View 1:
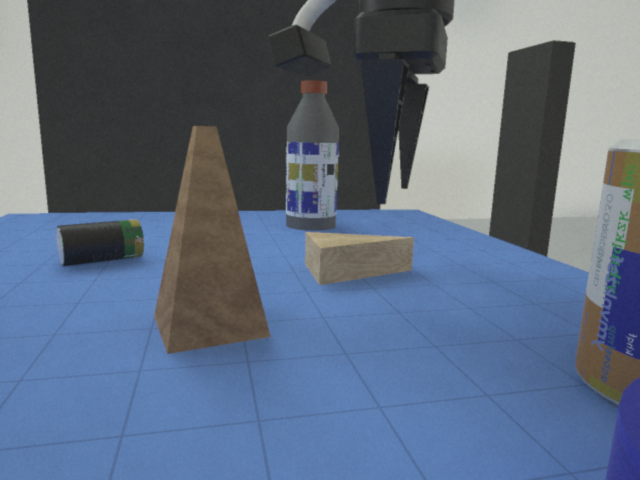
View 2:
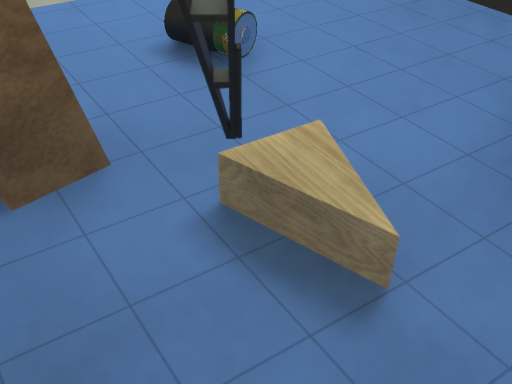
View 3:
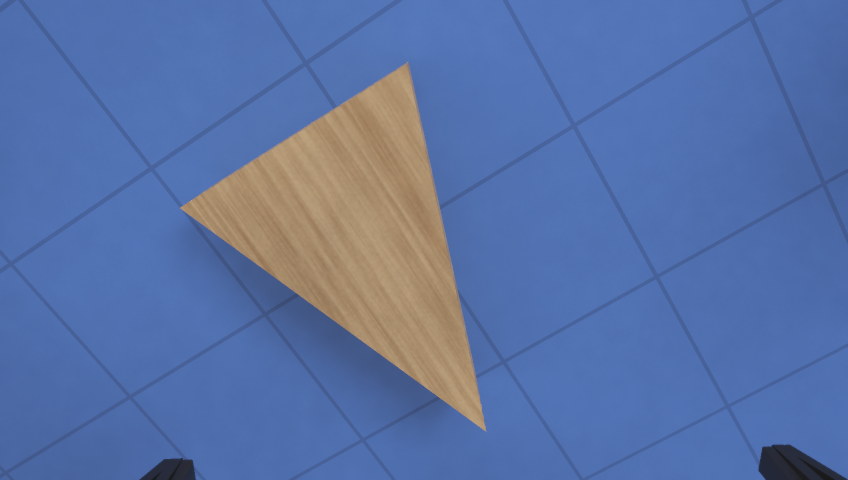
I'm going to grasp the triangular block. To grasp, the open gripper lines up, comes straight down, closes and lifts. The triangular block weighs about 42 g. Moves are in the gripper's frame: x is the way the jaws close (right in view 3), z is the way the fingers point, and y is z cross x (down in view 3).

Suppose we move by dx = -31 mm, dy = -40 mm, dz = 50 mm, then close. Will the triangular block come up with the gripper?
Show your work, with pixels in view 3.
Open fingertips: (119, 201) and (548, 193)
Their height above the table: 13 mm
Way in: clear.
The fingers overlap it by 16 mm from their tips.
Width at the pads: 56 mm
Once gripped, the pads press on it about 5° from head-on.
Weight: about 42 g
Center of mass: (367, 229), 15 mm horizontally from the middle of where it's gripped
The pads can hold that.
Answer: Yes.

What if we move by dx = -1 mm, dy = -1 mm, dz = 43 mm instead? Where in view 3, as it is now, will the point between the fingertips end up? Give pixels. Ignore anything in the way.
(458, 351)

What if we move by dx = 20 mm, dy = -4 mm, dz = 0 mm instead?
(584, 445)

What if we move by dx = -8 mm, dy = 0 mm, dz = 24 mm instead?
(432, 395)

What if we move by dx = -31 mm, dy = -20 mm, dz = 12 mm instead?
(311, 339)

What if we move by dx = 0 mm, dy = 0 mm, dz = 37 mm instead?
(463, 365)

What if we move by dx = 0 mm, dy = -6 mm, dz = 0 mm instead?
(478, 437)

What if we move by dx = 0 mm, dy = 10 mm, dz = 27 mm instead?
(466, 424)
